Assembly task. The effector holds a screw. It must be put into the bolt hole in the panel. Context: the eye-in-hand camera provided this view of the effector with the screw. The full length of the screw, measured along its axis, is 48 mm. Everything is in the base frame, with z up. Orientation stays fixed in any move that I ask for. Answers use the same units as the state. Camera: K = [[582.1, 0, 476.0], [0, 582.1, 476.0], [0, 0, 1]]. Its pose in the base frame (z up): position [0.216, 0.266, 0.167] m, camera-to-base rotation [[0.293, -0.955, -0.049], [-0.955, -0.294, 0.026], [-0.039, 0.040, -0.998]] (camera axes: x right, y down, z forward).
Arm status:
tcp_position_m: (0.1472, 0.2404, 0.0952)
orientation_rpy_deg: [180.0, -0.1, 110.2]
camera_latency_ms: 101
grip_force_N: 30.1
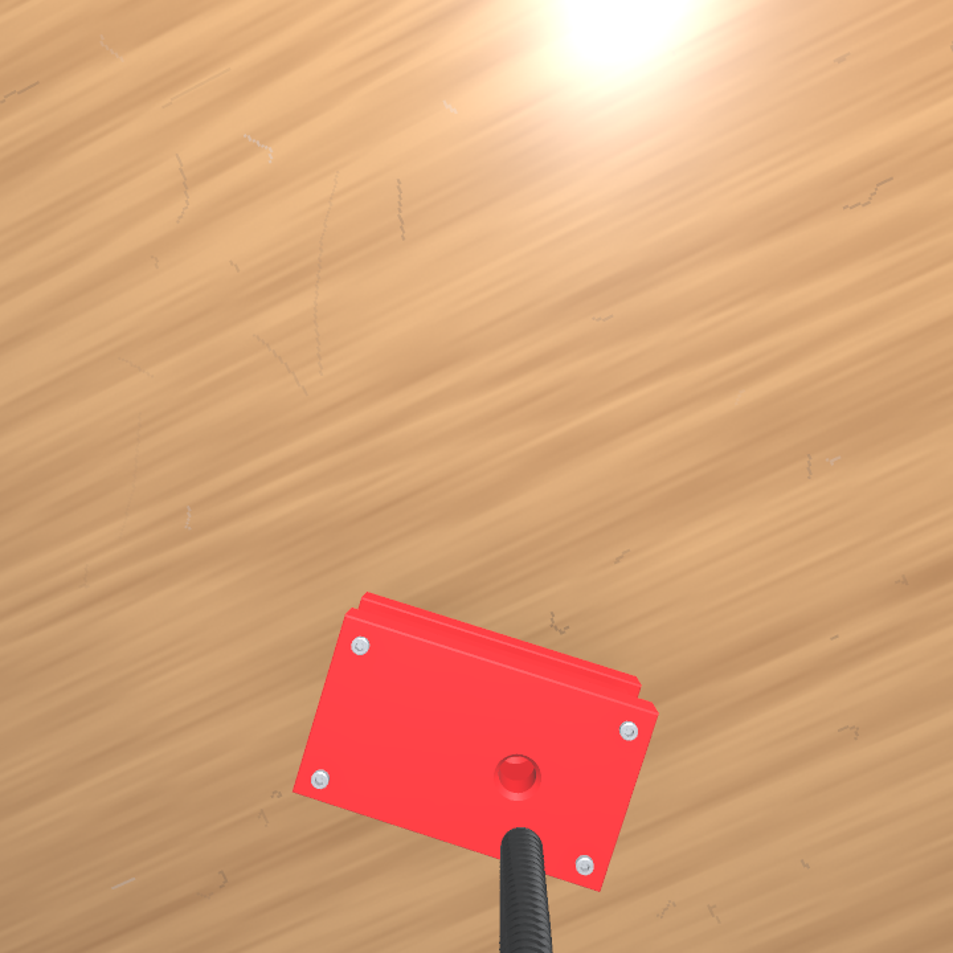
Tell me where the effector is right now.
(0.1472, 0.2404, 0.0952)
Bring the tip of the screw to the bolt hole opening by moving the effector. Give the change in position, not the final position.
(0.0002, 0.0001, -0.0227)
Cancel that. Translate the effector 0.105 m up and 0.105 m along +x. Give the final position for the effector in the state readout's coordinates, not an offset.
(0.2522, 0.2404, 0.2002)
